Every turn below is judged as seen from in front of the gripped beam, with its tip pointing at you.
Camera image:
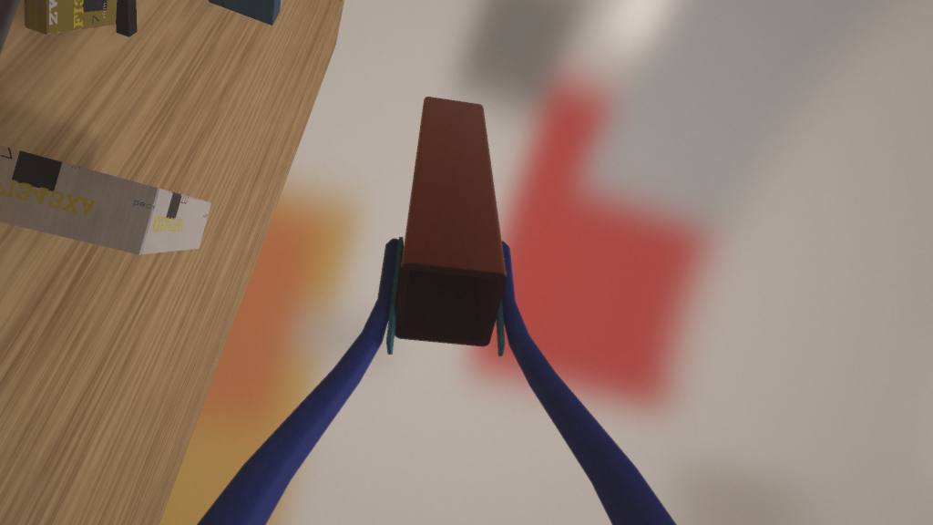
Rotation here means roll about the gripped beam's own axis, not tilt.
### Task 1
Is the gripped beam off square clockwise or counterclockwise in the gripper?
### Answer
Counterclockwise
